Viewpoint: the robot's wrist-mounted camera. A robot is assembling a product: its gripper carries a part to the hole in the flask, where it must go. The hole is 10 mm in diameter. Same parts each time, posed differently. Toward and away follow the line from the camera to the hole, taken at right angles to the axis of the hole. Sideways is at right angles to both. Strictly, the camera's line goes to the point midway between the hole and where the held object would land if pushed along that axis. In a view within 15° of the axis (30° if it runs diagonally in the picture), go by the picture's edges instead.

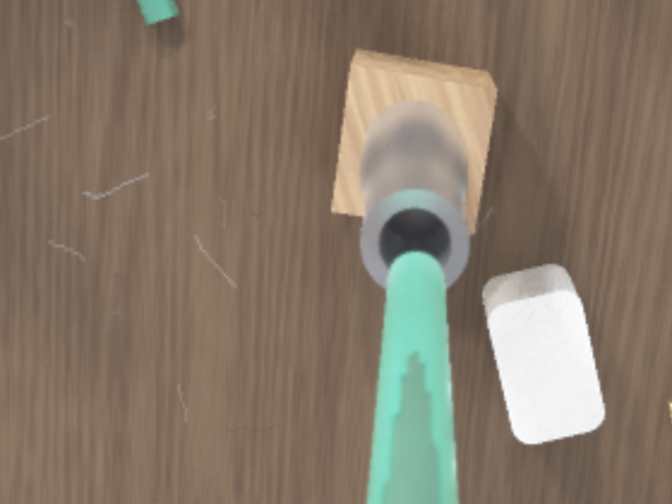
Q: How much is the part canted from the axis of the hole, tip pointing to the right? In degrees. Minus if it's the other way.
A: 0

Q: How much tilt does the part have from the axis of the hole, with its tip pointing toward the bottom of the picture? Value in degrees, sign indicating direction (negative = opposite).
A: 0

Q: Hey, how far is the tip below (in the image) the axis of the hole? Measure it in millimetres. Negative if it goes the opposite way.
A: 0.4
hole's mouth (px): [415, 244]
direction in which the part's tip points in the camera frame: [-0.07, -0.34, 0.94]

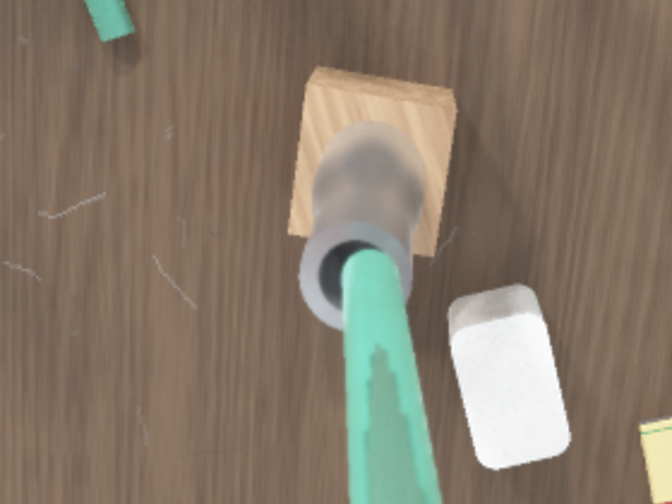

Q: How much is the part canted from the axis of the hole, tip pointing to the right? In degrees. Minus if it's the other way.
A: -3

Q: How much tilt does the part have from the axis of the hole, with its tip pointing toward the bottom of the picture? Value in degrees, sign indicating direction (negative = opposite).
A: 0

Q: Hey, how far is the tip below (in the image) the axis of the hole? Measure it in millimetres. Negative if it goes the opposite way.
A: -2.9
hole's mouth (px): [355, 277]
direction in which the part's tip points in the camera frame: [-0.13, -0.34, 0.93]

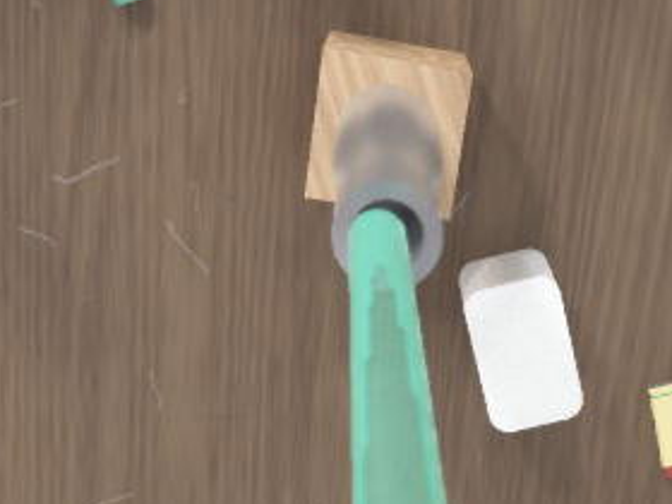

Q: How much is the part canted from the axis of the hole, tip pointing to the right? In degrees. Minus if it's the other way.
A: -1

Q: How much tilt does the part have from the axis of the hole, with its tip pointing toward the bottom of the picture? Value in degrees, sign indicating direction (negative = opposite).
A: -2

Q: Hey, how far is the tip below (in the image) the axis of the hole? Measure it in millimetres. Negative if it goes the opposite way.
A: -3.5
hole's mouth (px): [387, 236]
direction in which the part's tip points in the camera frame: [-0.12, -0.39, 0.91]

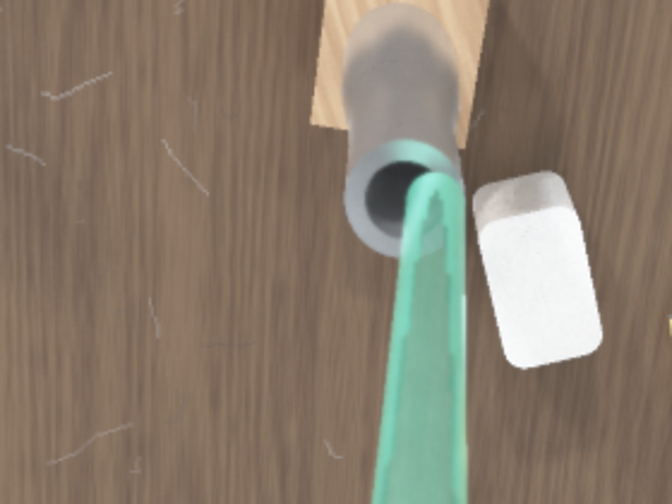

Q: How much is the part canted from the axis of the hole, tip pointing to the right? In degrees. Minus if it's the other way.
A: 2

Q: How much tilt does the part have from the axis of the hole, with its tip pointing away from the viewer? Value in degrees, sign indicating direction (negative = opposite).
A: 0

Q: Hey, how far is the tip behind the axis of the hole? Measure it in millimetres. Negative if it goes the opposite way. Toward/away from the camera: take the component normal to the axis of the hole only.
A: -0.5
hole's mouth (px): [405, 200]
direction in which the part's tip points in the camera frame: [-0.05, -0.43, 0.90]

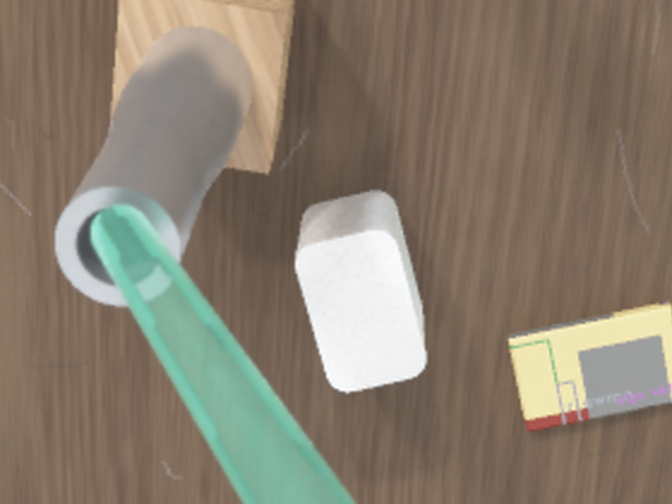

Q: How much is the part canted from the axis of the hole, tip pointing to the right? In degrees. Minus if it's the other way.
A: -14

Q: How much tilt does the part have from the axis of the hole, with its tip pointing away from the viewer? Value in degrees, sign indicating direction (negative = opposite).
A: 10

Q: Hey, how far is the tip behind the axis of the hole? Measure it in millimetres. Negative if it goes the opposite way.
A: -3.1
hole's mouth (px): [118, 247]
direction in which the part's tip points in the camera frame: [-0.38, -0.38, 0.84]

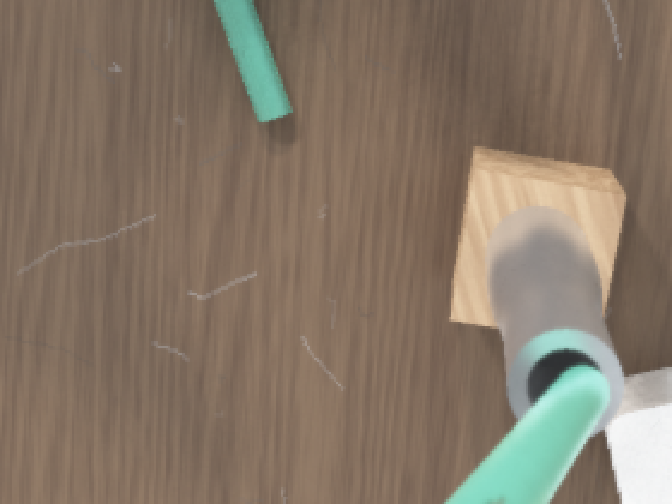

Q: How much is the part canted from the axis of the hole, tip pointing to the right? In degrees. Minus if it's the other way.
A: 10

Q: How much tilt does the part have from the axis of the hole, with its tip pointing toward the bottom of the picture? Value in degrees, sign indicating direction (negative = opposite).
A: 7

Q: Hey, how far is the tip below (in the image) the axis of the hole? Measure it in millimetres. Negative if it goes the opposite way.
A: 0.5
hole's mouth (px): [565, 386]
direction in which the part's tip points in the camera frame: [0.12, -0.21, 0.97]

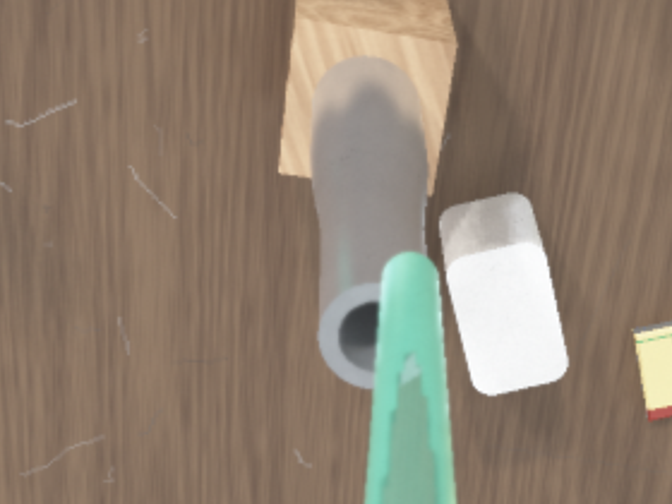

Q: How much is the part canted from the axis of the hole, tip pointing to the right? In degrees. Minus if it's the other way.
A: 1

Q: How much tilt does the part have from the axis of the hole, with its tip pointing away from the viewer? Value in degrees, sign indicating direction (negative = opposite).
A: 11

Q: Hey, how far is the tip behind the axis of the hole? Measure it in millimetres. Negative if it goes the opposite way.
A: -7.9
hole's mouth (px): [377, 337]
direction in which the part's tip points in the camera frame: [-0.08, -0.34, 0.94]

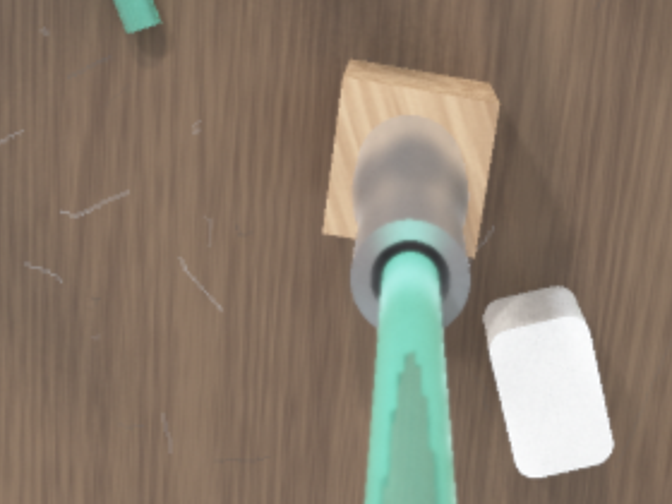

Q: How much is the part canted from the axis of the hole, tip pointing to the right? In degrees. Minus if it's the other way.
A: 0

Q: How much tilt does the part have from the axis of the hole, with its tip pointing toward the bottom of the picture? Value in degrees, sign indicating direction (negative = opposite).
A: 0

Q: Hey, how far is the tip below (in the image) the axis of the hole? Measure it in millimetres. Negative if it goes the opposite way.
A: 0.0
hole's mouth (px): [410, 279]
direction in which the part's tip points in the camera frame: [-0.08, -0.34, 0.94]
